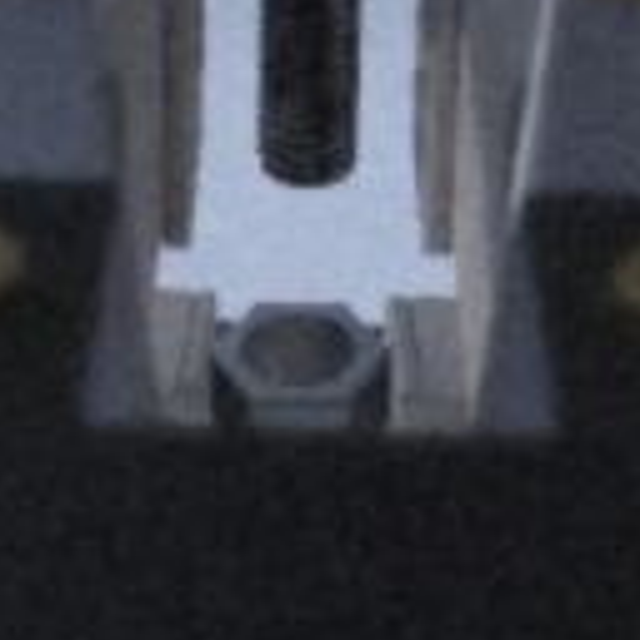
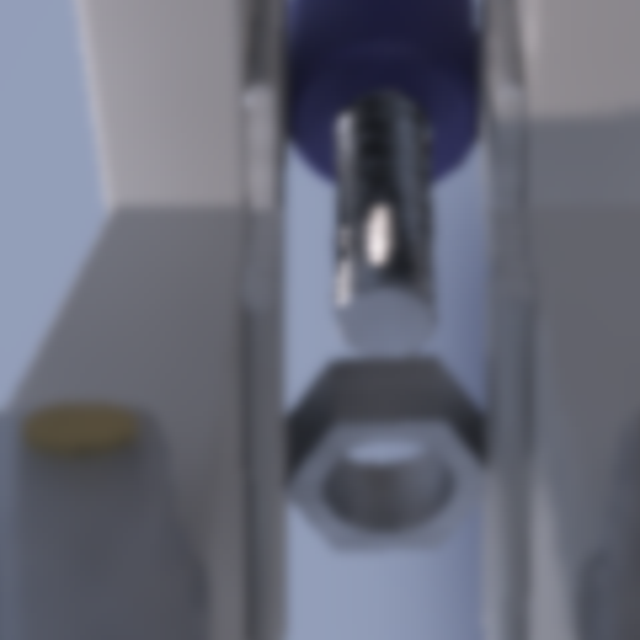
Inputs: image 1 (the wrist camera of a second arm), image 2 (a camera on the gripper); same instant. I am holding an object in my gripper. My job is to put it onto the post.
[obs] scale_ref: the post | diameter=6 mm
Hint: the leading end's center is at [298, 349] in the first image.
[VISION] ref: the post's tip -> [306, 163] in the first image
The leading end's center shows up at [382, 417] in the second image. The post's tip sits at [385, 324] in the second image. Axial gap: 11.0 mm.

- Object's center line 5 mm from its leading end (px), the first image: [301, 416]
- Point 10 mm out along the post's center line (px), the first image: [302, 303]
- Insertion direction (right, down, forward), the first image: [0.01, -0.90, -0.43]
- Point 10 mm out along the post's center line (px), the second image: [386, 448]
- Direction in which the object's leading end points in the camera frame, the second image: [-0.04, -0.66, 0.75]
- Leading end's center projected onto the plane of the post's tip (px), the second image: [381, 281]
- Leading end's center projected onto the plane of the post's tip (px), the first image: [302, 194]

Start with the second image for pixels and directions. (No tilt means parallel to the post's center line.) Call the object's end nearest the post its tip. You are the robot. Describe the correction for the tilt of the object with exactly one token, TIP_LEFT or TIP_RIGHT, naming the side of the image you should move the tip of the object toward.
TIP_RIGHT

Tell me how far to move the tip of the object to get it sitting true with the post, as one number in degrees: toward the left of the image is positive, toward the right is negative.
-3°

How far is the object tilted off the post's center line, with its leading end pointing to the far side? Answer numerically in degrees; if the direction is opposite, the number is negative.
-1

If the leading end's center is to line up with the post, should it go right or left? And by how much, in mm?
0 mm

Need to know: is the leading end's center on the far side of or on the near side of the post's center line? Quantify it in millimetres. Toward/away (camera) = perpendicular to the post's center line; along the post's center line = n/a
Near side, 3 mm

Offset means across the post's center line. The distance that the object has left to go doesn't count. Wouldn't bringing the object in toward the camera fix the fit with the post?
No
